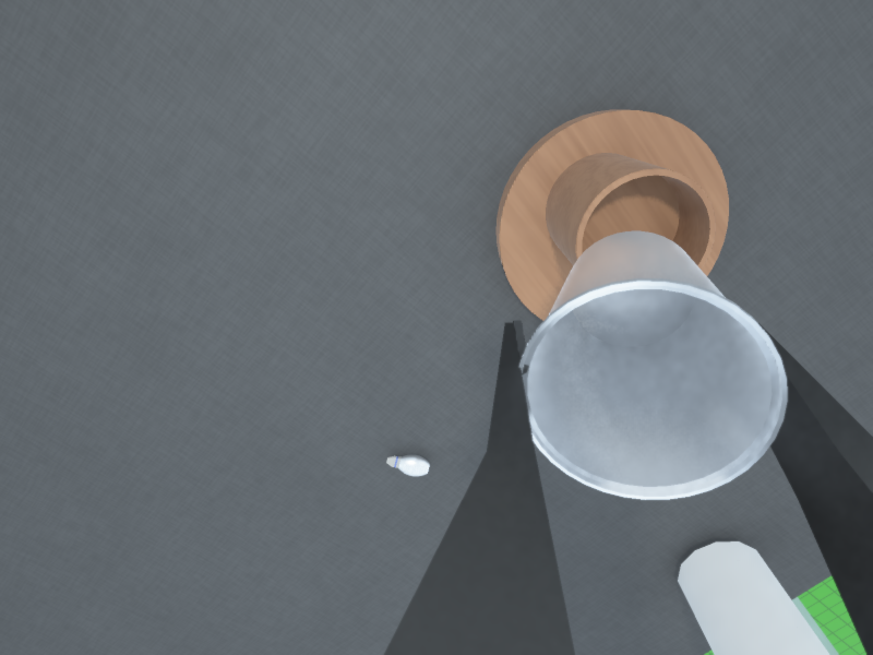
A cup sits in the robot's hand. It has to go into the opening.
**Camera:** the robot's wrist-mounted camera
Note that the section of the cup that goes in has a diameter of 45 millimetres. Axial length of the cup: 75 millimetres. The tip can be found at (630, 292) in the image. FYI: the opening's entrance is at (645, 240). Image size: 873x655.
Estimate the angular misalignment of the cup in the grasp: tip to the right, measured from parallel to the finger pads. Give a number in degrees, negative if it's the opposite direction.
17

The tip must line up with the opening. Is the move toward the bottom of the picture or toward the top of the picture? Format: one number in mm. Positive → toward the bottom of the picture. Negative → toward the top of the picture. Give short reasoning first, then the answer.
Tip at (630, 292), opening at (645, 240)
Gap along the axis ≈ 35.9 mm
Pushed straight in, it lands at (601, 263)
Its miss has a component of 23.2 px toward the bottom of the picture
Scale that way ≈ 2.33 px/mm
Offset = 23.2 / 2.33 = 10.0 mm
Final answer: -10.0

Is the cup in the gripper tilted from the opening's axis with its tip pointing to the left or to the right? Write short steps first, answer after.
Tip at (630, 292)
50 mm back along its center line: (636, 353)
If it were straight, that would be at (692, 353)
The difference has a component of 51.8 px to the left
At about 3.6 px/mm, that's 51.8 / 3.6 = 14.4 mm
Its tail end leans asin(14.4 / 50) = 17° that way, so its tip points to the right
Final answer: right
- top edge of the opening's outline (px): (656, 175)
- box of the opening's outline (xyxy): [582, 175, 709, 299]
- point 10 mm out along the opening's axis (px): (654, 246)
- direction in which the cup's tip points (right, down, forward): [0.29, -0.40, 0.87]
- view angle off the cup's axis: 20°
